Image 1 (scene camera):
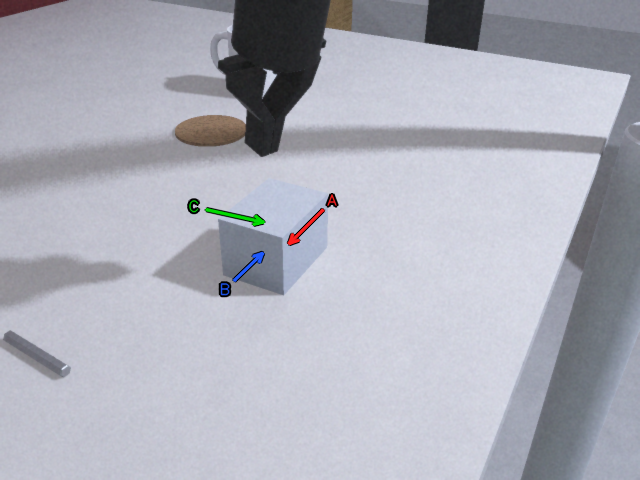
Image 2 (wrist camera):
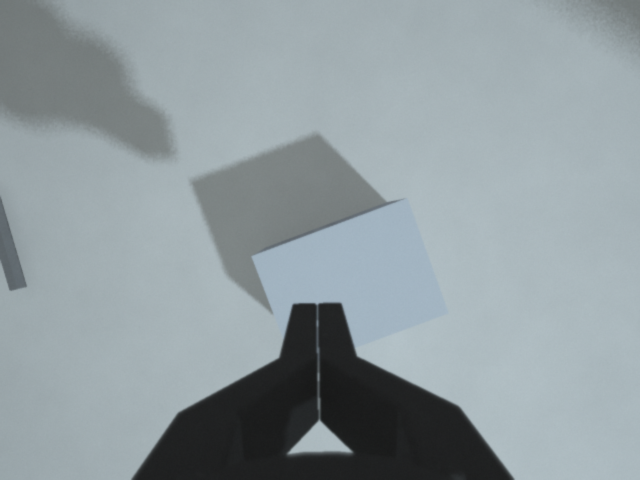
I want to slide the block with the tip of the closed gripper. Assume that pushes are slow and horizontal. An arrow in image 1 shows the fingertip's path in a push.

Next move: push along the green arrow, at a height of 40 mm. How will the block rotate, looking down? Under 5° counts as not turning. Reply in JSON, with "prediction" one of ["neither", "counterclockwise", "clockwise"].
{"prediction": "counterclockwise"}
